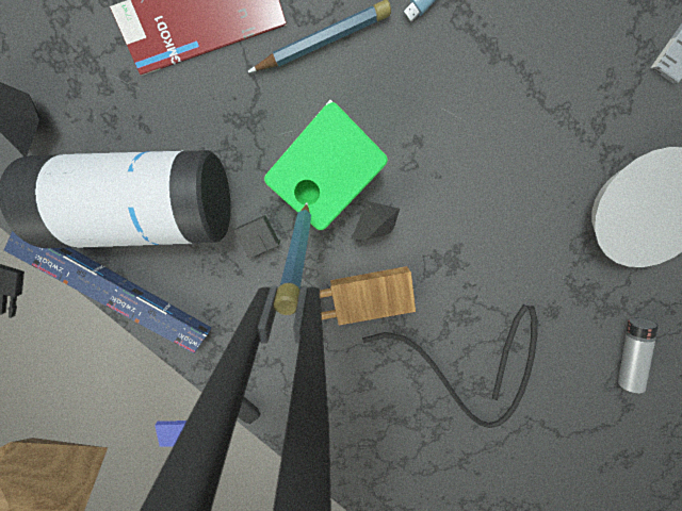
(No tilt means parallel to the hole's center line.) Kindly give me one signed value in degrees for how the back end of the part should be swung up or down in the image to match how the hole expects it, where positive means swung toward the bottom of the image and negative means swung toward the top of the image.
-13°

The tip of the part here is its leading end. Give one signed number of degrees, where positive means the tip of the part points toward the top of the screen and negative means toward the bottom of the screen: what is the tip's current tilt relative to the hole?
13

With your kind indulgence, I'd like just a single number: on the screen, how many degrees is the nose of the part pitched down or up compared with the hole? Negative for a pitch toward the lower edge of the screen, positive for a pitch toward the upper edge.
+13°

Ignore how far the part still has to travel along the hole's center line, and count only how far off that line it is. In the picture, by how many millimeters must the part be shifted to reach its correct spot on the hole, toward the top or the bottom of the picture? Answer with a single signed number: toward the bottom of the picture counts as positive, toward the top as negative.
-6 mm

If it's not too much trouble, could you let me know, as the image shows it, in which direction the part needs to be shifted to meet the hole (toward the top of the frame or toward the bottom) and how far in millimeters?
Toward the top of the frame, 6 mm

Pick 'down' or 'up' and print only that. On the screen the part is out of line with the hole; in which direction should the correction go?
up

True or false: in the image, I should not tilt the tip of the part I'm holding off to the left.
False

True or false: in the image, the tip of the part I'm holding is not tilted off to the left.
True

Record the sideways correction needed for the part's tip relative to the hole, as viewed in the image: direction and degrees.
Left, 2°
